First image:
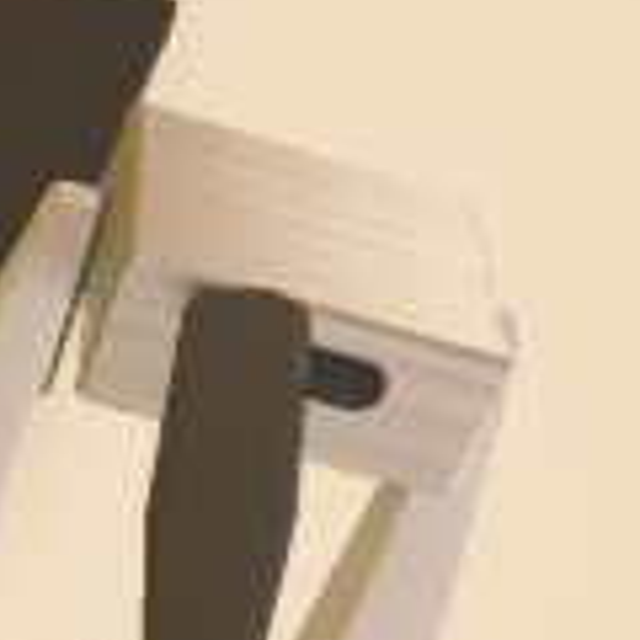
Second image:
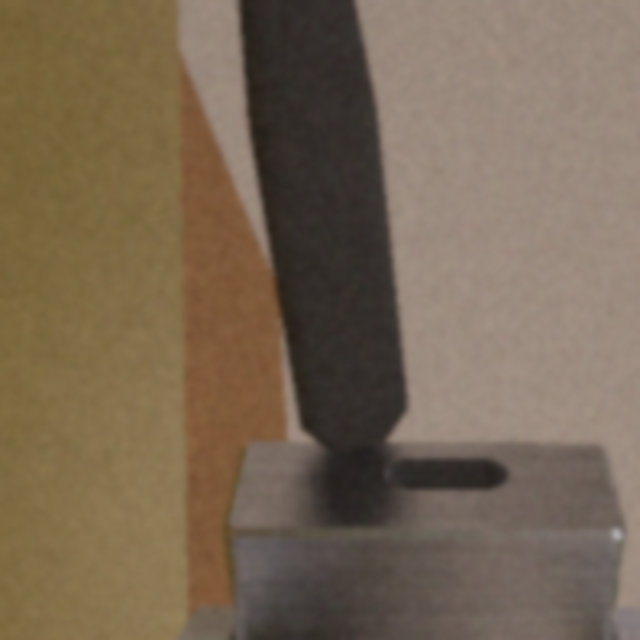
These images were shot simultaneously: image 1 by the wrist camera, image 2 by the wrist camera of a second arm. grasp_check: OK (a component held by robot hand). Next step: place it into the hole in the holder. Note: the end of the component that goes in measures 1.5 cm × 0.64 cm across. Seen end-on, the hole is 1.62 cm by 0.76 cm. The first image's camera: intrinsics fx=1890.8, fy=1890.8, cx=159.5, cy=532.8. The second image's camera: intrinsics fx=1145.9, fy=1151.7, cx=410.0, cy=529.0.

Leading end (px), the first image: (248, 302)
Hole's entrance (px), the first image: (322, 376)
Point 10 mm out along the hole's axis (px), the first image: (327, 423)
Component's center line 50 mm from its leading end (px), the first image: (214, 559)
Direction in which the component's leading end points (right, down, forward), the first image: [0.10, -0.59, 0.80]
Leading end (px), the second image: (358, 440)
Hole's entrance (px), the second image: (446, 473)
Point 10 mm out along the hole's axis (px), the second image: (448, 406)
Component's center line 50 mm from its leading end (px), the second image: (303, 48)
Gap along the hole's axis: 0.5 mm
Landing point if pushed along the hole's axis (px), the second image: (358, 444)
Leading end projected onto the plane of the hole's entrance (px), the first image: (248, 300)
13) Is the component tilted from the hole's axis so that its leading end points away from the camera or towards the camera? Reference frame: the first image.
Away
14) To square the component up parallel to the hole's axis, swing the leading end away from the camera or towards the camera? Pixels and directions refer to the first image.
Towards
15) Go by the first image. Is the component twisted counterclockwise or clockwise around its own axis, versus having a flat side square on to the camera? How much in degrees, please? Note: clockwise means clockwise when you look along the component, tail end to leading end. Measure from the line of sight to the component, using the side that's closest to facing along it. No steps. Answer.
Counterclockwise, 5°
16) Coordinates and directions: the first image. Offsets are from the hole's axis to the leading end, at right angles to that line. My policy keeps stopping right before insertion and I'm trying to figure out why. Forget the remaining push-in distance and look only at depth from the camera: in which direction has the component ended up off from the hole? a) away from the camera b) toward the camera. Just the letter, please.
b
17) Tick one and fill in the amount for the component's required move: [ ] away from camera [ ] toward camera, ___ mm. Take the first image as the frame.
Away from camera, 11.2 mm
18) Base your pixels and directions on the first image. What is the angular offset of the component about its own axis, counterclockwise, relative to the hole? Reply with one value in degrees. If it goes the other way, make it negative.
17
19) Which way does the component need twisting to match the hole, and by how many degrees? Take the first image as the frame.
Clockwise, 17°
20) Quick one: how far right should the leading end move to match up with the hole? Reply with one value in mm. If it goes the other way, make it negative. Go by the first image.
8.0
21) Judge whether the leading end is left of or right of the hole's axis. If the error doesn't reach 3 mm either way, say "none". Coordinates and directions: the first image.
Left
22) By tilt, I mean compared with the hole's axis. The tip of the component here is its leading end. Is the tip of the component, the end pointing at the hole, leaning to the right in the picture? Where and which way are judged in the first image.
Yes
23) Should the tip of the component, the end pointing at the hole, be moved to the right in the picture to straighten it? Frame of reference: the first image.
No
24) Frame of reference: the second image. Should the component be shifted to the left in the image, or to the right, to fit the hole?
It should be shifted to the right.
